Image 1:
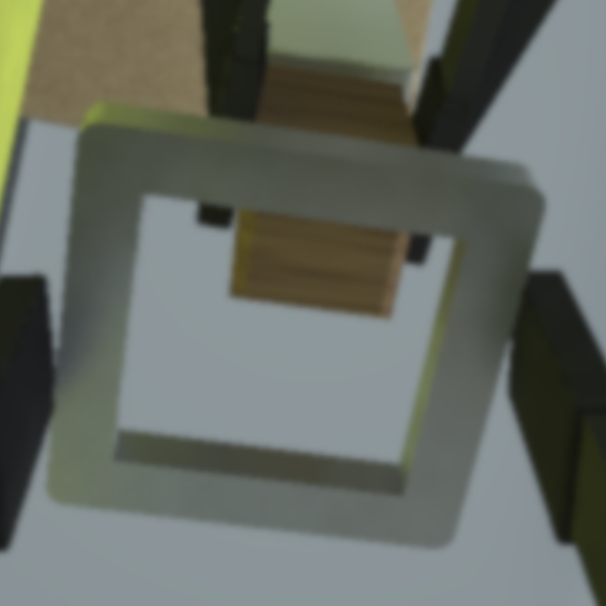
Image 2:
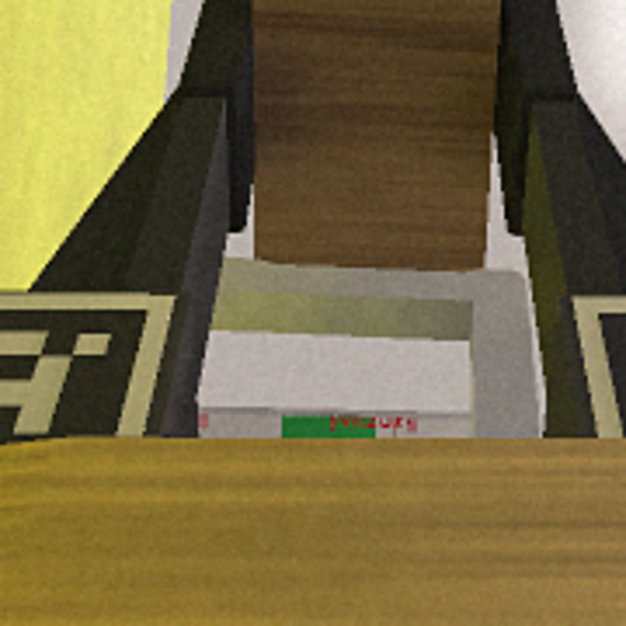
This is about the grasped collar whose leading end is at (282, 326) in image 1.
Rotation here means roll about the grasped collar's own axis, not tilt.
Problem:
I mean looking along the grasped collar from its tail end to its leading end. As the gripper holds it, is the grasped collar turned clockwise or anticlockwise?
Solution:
clockwise

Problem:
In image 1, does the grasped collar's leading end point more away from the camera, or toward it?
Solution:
away
